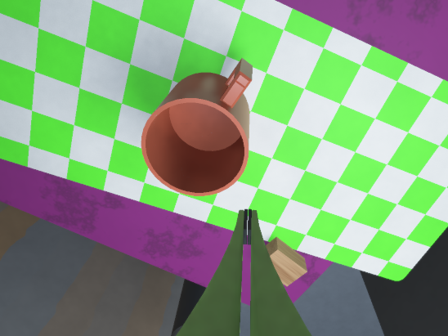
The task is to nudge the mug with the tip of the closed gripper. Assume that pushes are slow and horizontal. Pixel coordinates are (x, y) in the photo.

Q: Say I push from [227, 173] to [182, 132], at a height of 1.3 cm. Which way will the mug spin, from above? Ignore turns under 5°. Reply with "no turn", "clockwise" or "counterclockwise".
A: clockwise
